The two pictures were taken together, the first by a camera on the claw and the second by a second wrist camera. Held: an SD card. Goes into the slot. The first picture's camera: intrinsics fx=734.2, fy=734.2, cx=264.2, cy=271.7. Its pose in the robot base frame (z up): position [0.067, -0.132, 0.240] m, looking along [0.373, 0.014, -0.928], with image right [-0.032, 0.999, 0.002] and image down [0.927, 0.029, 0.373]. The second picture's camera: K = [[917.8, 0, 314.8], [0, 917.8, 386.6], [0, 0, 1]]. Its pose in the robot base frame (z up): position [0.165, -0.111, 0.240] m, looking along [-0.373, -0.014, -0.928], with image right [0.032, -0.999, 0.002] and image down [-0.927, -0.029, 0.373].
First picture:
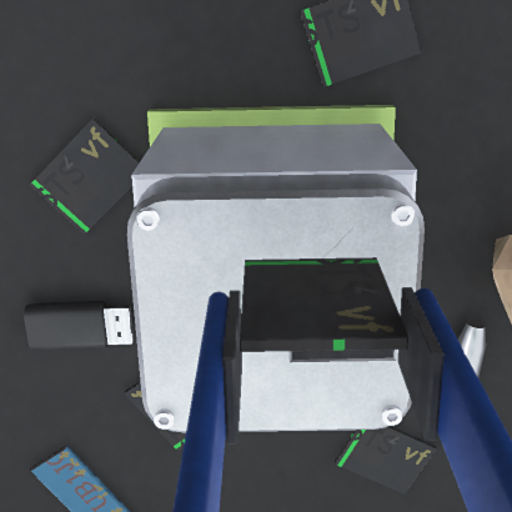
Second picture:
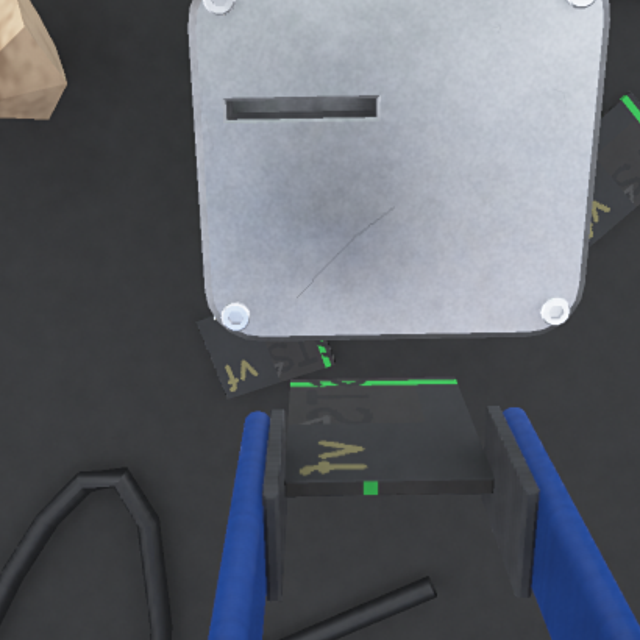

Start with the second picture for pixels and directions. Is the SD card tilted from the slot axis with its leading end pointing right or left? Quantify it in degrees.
0 deg

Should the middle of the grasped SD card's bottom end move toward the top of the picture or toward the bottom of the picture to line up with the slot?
Up

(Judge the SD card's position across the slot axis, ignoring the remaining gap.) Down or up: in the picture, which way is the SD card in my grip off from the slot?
down
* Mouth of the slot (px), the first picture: (343, 354)
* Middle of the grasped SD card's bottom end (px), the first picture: (310, 263)
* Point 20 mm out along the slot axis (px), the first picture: (352, 398)
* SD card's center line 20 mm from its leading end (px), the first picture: (318, 309)
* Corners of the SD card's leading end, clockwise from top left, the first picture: (244, 259), (376, 257), (375, 267), (245, 270)
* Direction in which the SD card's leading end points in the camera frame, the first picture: [0.00, -0.37, 0.93]
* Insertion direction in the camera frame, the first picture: [0.00, -0.37, 0.93]
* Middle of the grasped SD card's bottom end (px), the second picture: (372, 384)
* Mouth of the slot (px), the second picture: (301, 109)
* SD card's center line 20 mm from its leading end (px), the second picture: (382, 442)
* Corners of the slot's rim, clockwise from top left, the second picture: (225, 101), (377, 98), (377, 117), (226, 120)
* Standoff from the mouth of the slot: 32 mm
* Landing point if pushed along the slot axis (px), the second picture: (361, 318)
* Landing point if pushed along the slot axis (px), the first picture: (302, 211)
